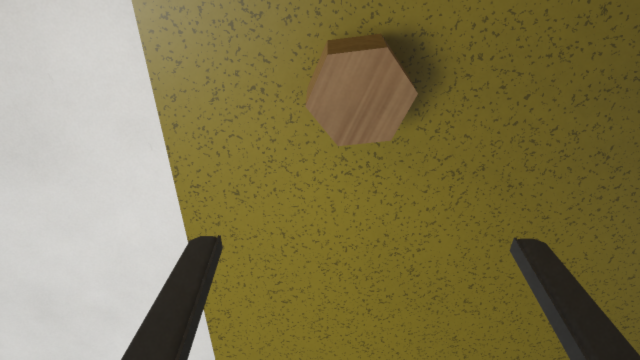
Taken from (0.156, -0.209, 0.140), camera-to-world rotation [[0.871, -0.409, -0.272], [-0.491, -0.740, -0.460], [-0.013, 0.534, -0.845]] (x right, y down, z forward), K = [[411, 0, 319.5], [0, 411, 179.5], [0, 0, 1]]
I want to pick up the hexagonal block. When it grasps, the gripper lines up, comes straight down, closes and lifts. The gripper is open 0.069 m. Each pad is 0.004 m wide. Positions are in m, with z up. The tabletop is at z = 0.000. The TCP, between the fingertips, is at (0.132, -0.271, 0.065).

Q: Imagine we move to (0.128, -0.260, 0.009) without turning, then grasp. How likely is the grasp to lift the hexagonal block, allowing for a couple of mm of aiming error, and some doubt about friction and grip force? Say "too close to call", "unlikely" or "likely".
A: too close to call

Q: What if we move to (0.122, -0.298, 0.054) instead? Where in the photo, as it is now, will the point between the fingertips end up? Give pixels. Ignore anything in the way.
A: (371, 293)

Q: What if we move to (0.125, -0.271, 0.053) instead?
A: (337, 222)

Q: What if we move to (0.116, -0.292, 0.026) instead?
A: (342, 227)

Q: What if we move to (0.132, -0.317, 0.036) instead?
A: (416, 275)

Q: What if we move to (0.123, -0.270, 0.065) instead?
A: (329, 254)

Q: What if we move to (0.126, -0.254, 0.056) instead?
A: (308, 179)

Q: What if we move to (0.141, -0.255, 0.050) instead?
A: (365, 147)

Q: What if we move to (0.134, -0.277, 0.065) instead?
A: (380, 256)
